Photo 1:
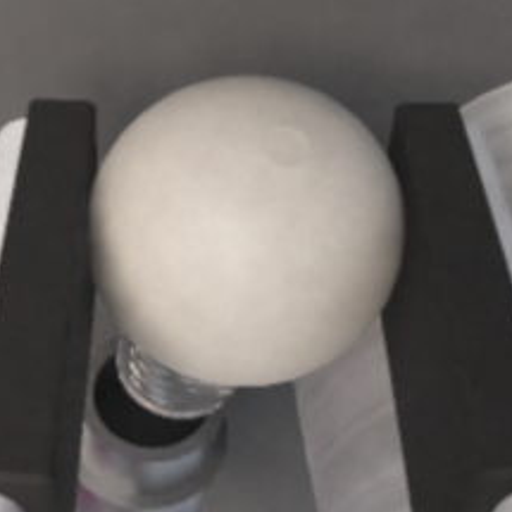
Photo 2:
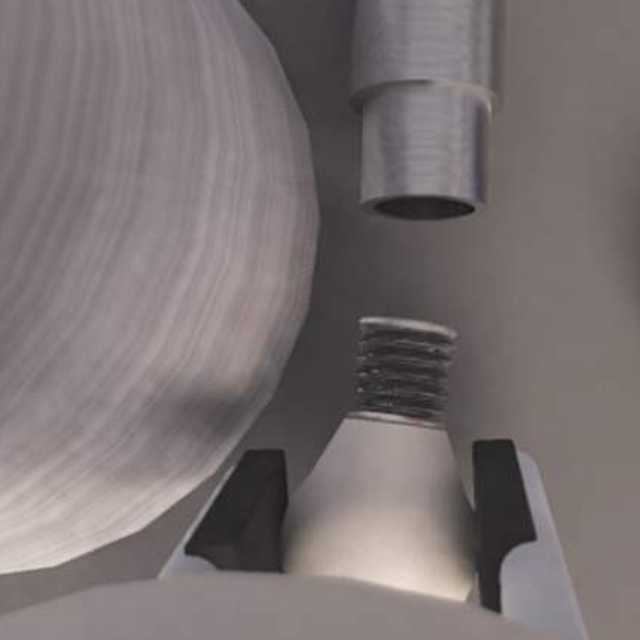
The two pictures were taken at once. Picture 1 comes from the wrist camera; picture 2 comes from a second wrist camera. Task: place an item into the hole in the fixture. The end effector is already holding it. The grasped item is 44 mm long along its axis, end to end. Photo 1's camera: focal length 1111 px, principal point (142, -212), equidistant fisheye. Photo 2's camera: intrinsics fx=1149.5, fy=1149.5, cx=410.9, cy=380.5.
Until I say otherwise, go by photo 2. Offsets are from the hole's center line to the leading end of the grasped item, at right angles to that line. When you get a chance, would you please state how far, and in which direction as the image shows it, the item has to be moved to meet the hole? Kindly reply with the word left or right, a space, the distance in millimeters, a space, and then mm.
right 1.9 mm

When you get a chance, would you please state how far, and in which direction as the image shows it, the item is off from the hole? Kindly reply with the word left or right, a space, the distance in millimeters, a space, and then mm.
left 1.9 mm

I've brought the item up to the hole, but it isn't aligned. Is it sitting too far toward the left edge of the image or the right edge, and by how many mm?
The left edge, 1.9 mm

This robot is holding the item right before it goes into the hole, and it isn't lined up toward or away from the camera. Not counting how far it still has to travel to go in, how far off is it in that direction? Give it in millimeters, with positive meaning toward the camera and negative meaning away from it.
+2.6 mm

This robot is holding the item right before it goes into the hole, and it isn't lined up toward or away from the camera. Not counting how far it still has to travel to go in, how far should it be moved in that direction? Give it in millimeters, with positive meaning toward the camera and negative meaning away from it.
-2.6 mm

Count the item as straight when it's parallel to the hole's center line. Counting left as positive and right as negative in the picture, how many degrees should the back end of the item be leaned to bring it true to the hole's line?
-6°
